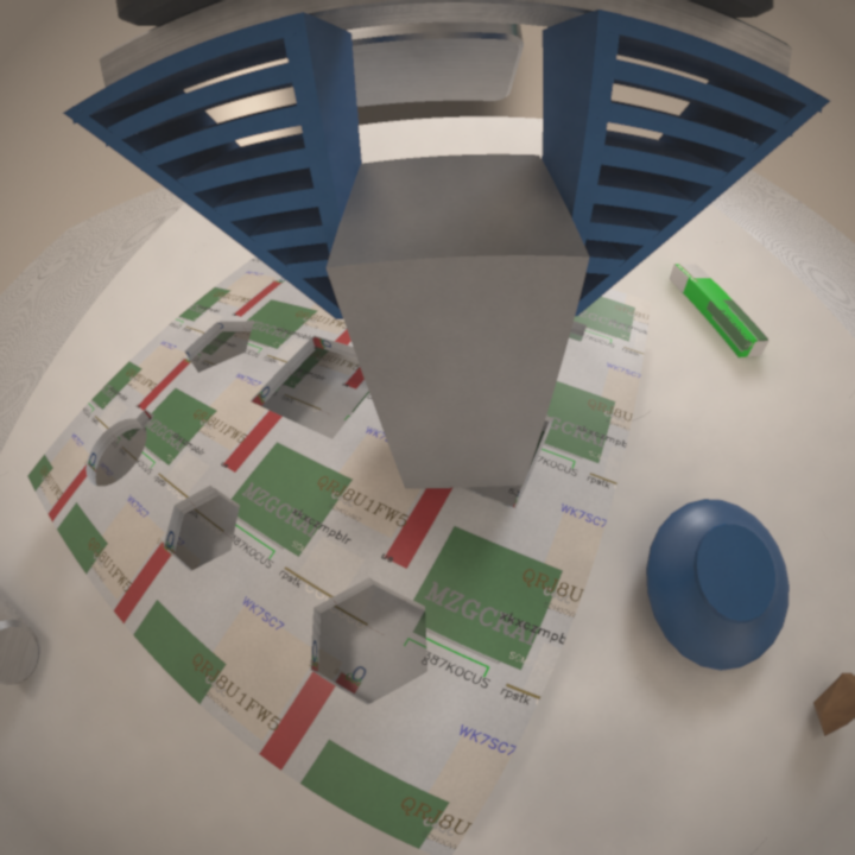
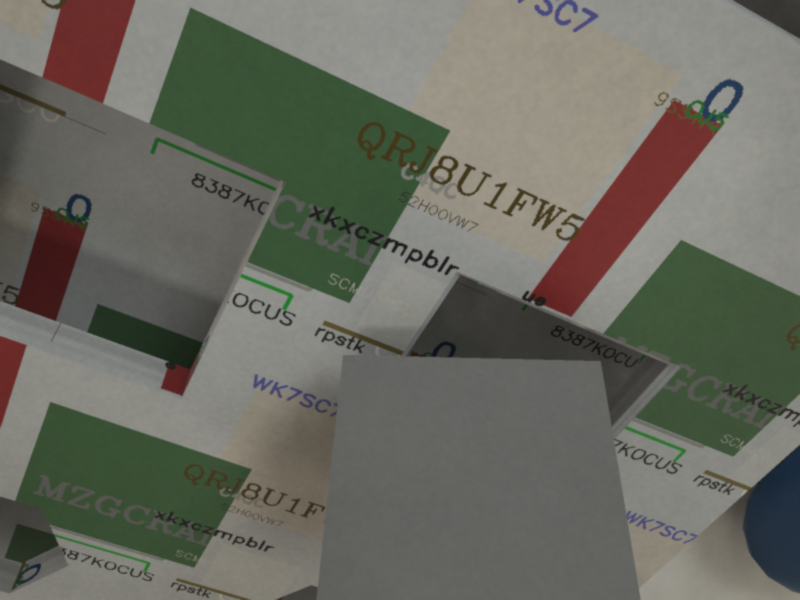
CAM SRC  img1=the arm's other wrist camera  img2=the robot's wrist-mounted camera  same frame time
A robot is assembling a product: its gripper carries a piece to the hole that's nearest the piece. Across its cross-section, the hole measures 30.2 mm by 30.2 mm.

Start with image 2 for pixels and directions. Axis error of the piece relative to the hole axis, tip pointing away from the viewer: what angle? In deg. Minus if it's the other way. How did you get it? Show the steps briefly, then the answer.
Tip at x=464, y=434
10 mm back along its center line: x=466, y=502
If it were straight, that would be at x=469, y=495
The difference has a component of 8.0 px away from the viewer
At about 5.58 px/mm, that's 8.0 / 5.58 = 1.4 mm
Its tail end leans asin(1.4 / 10) = 8° that way, so its tip points toward the viewer
Answer: -8
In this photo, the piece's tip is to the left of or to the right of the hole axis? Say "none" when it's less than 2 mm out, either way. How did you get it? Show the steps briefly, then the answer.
Tip at x=464, y=434, hole at x=505, y=407
Gap along the axis ≈ 3.9 mm
Pushed straight in, it lands at x=463, y=413
Its miss has a component of 42.1 px to the left
Scale that way ≈ 7.67 px/mm
Offset = 42.1 / 7.67 = 5.5 mm
Answer: left
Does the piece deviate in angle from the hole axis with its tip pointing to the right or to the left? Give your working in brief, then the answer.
Tip at x=464, y=434
10 mm back along its center line: x=466, y=502
If it were straight, that would be at x=469, y=495
The difference has a component of 3.7 px to the left
At about 8.42 px/mm, that's 3.7 / 8.42 = 0.4 mm
Its tail end leans asin(0.4 / 10) = 2° that way, so its tip points to the right
Answer: right
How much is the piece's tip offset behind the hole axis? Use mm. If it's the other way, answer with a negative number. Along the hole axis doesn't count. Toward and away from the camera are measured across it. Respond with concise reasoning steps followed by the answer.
Image 2: tip at x=464, y=434, hole at x=505, y=407
Image 1: tip at x=462, y=434, hole at x=482, y=439
Let g be the gap along the axis, d the offset away from image 2's camera, and s the offset to the right in image 2
s ≈ -5.5 mm
In image 2 it looks 2.8 mm out along the axis: 0.7 g + 0.72 d + 0.02 s = 2.8
In image 1 it looks 0.9 mm out along the axis: 0.59 g - 0.78 d + 0.2 s = 0.9
Solving: g = 3.8 mm, d = 0.3 mm
Answer: 0.3
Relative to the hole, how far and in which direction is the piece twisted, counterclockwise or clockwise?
It's twisted 27° counterclockwise.
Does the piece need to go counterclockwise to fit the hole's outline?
No
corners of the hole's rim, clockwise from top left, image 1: x=455, y=386, x=550, y=419, x=513, y=505, x=407, y=461
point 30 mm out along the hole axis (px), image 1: x=487, y=358
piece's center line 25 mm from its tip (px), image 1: x=461, y=378
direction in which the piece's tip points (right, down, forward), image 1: [0.09, 0.49, 0.87]
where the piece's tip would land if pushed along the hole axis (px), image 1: x=462, y=443
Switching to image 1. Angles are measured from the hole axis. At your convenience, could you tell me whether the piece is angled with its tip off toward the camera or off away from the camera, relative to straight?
Away
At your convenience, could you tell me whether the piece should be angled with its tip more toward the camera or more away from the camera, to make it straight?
Toward
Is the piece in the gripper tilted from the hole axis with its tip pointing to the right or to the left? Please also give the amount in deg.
1° right
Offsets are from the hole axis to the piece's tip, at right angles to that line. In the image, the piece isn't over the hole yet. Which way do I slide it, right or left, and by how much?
Right, 5.3 mm
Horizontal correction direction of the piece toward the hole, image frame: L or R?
R
